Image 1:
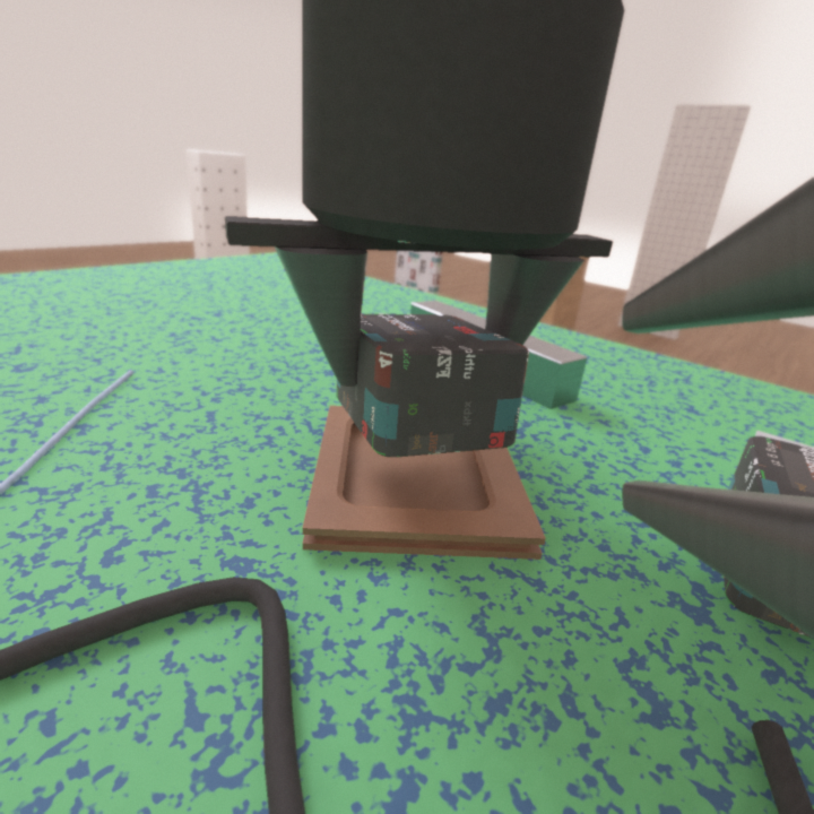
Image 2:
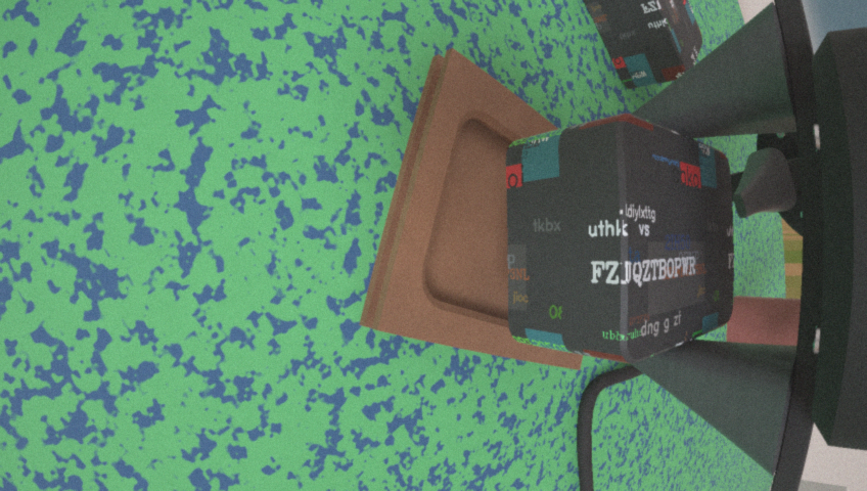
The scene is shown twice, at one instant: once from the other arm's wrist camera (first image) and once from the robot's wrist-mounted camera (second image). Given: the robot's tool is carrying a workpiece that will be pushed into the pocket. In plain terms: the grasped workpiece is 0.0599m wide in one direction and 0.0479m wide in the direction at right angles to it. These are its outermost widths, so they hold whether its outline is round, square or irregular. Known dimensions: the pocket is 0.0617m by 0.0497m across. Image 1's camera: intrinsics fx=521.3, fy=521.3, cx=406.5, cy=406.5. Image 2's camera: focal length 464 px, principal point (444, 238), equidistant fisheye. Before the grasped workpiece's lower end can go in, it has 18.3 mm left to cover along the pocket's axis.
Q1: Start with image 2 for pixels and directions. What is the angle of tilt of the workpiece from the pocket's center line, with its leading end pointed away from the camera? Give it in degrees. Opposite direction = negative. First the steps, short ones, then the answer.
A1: If it were straight, the workpiece would be seen about 58° from end-on
It's seen about 52° from end-on
Its back end leans 58 - 52 = 6° toward the camera, so its leading end points away from the camera
Final answer: 6

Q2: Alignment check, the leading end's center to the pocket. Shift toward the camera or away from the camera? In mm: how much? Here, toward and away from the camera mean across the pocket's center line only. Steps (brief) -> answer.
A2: Image 2: leading end at (586, 240), pocket at (524, 235)
Image 1: leading end at (418, 418), pocket at (413, 456)
Let g be the gap along the axis, d the offset away from image 2's camera, and s the offset downward in image 2
s ≈ 1.6 mm
In image 2 it looks 16.9 mm out along the axis: 0.77 g + 0.64 d = 16.9
In image 1 it looks 13.5 mm out along the axis: 0.86 g - 0.46 d - 0.2 s = 13.5
Solving: g = 18.4 mm, d = 4.3 mm
Final answer: Toward, 4.3 mm

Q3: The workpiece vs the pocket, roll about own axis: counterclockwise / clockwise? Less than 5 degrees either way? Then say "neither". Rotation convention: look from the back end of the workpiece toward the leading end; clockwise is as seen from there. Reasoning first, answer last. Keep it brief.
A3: Across its leading end, its midline runs from (583, 156) to (585, 325)
Matched to the pocket, that would run from (597, 163) to (569, 324)
So it's rolled about 18° counterclockwise
Final answer: Counterclockwise

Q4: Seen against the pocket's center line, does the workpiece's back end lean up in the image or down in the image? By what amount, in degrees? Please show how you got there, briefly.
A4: Leading end at (586, 240)
30 mm back along its center line: (685, 238)
If it were straight, that would be at (690, 241)
The difference has a component of 3.0 px up in the image
At about 4.31 px/mm, that's 3.0 / 4.31 = 0.7 mm
Its back end leans asin(0.7 / 30) = 1° that way, so its leading end points down in the image
Final answer: Up, 1 degree
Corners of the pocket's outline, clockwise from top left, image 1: (352, 416), (466, 423), (493, 509), (341, 501)
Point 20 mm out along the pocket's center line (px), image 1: (418, 409)
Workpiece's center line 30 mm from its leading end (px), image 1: (425, 335)
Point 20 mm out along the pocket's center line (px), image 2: (582, 234)
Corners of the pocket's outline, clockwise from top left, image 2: (468, 108), (590, 194), (565, 335), (422, 295)
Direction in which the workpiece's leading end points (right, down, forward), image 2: [-0.57, 0.02, 0.82]
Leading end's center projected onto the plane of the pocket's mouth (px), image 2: (533, 240)
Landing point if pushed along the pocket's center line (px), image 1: (413, 463)

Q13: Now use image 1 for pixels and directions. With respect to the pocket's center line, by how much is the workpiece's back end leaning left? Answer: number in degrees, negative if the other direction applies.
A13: 1
